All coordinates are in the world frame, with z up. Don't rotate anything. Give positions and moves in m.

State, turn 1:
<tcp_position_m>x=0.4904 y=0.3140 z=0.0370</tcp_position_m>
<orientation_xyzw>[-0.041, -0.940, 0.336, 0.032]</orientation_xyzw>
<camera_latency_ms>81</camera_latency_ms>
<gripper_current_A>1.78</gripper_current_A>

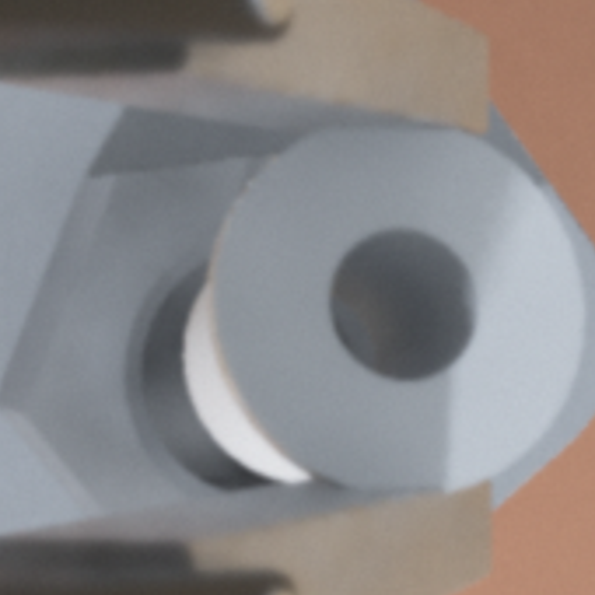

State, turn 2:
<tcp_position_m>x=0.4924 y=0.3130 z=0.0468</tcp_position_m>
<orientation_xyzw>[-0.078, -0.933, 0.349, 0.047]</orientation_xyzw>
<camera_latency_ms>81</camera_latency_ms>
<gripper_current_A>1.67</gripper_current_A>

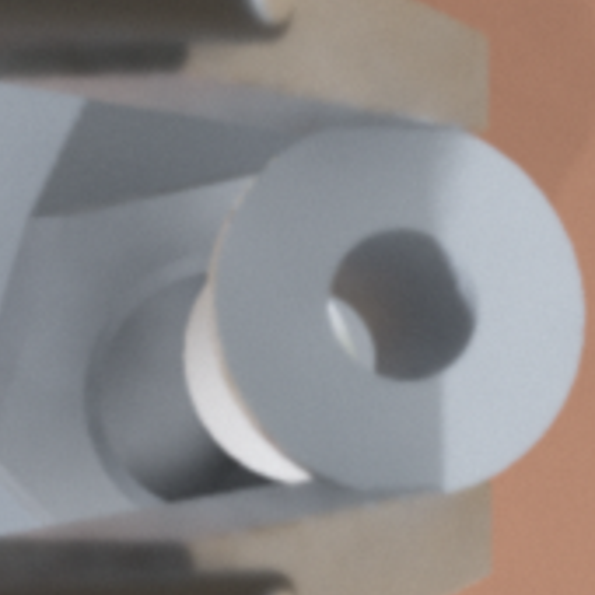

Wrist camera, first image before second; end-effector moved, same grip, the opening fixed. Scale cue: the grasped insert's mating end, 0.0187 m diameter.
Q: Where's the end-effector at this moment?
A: x=0.4924 y=0.3130 z=0.0468

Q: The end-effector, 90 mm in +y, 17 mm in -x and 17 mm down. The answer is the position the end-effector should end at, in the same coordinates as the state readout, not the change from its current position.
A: x=0.4754 y=0.4030 z=0.0298

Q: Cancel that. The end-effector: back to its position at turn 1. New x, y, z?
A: x=0.4904 y=0.3140 z=0.0370
